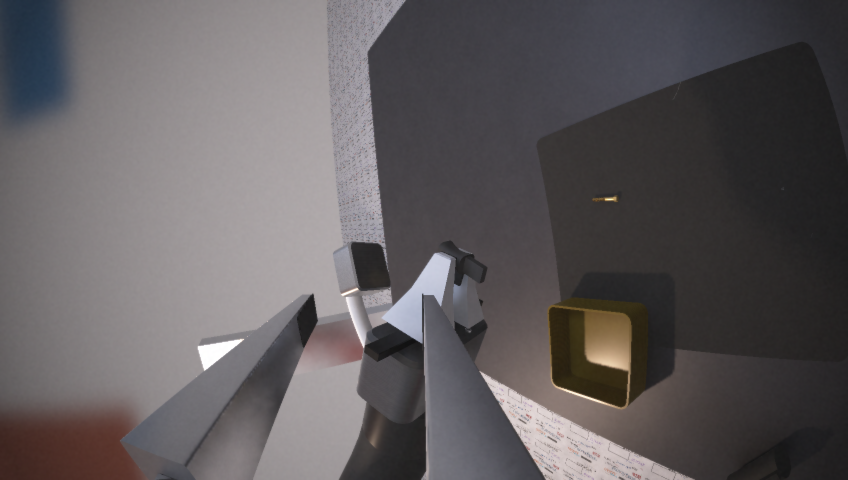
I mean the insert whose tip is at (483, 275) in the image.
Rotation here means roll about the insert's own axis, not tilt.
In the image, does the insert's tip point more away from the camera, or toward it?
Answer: toward
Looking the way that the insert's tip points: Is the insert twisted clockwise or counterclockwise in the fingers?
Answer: clockwise
